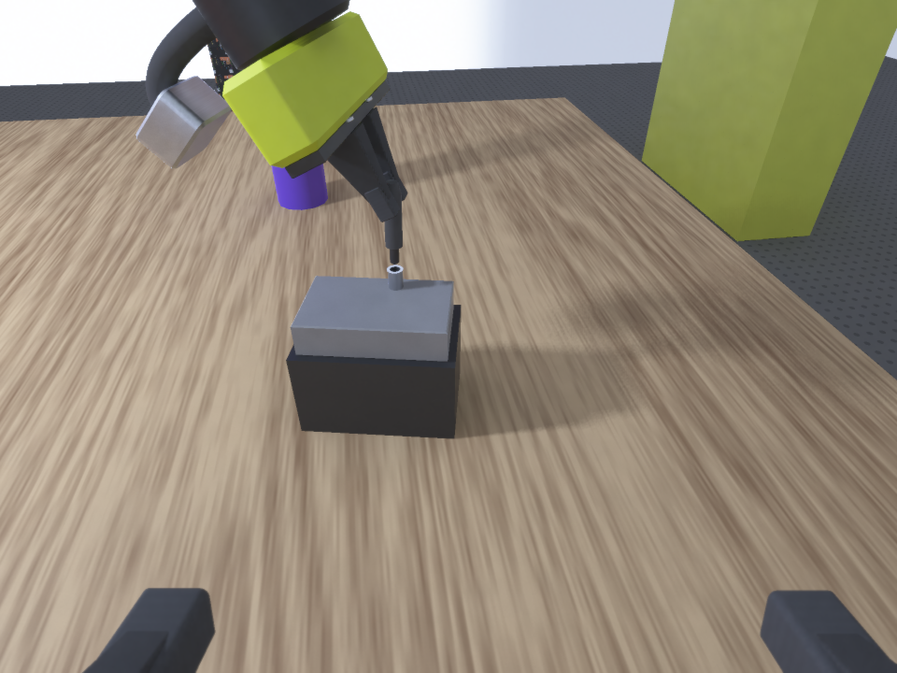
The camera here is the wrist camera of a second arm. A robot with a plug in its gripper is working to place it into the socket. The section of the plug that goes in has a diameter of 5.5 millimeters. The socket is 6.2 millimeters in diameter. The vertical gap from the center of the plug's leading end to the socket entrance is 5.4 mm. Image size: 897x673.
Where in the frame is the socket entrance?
[394, 269]
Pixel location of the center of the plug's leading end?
[394, 262]
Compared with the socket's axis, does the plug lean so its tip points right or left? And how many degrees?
Left, 1°
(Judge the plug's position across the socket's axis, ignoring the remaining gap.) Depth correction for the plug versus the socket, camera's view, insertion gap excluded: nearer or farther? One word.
farther
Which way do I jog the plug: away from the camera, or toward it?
away
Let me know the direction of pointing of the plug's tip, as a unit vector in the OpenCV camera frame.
[-0.02, 0.81, 0.59]
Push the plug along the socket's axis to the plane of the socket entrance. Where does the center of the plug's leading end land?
[395, 270]
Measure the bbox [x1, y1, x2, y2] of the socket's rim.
[389, 266, 400, 271]
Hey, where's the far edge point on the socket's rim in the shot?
[394, 266]
